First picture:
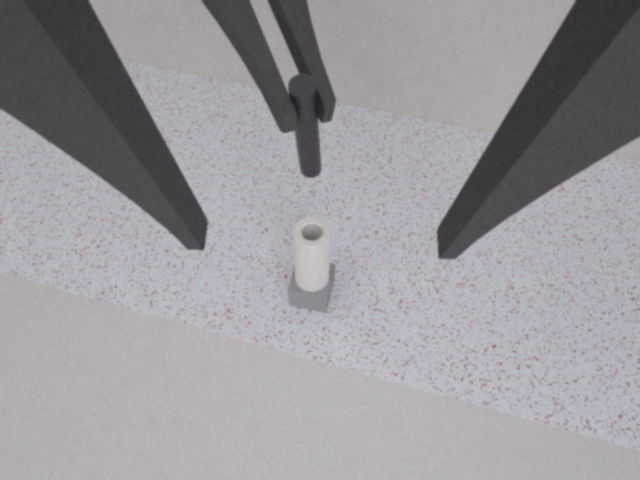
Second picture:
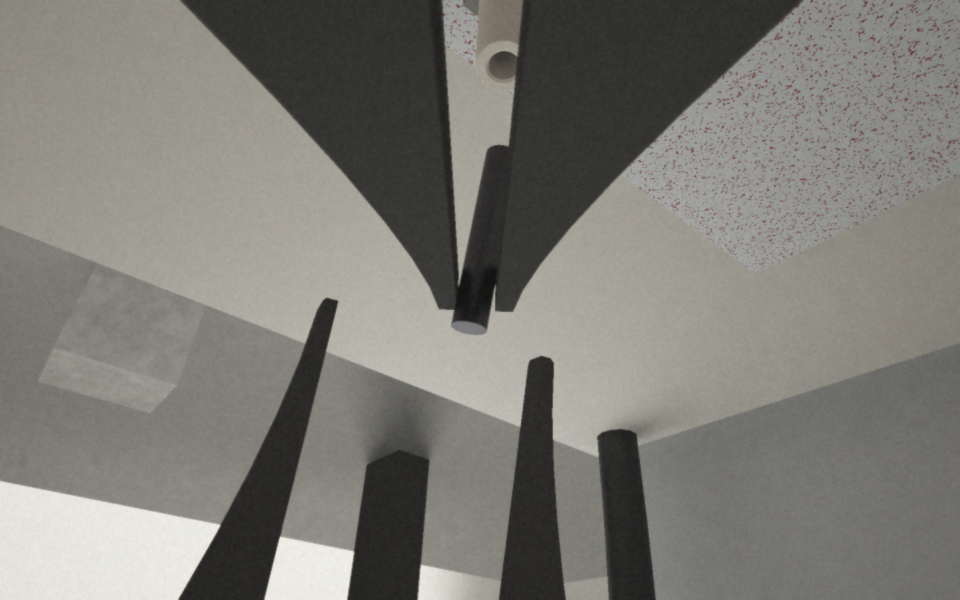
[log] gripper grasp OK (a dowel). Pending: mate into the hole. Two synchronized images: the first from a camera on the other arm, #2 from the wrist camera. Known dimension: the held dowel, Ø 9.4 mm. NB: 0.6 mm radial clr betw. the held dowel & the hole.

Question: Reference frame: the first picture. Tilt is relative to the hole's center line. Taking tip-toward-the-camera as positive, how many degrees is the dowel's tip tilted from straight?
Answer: -14 degrees
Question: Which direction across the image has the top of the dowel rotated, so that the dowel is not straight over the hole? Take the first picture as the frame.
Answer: Left
